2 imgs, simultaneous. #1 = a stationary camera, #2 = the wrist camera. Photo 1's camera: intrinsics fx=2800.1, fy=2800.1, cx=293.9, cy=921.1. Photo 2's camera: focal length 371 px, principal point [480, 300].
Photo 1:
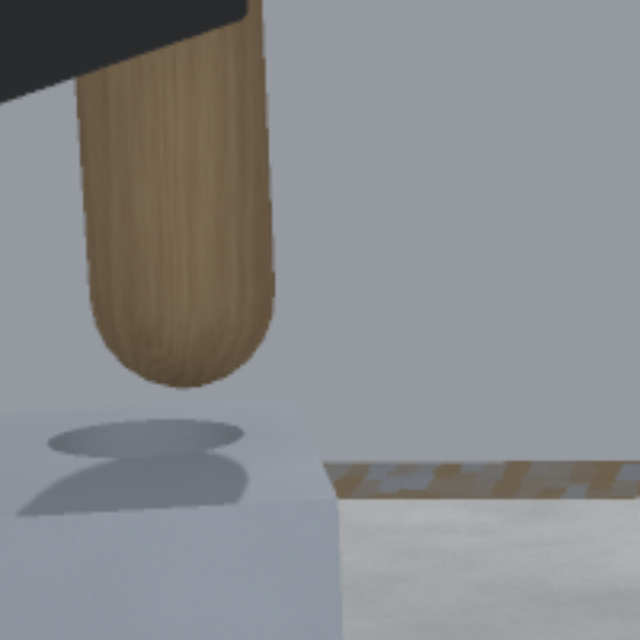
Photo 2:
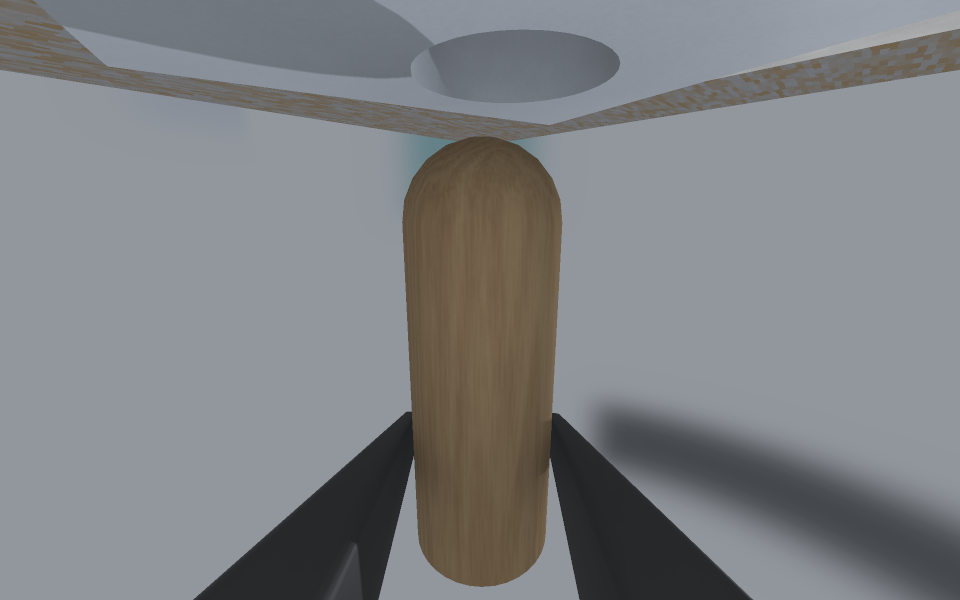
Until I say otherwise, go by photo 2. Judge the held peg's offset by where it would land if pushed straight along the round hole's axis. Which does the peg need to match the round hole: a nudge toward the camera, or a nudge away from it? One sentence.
It needs a nudge toward the camera.
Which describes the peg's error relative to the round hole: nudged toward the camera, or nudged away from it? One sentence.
It's nudged away from the camera.
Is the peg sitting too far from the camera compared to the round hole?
Yes
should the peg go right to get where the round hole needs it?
yes
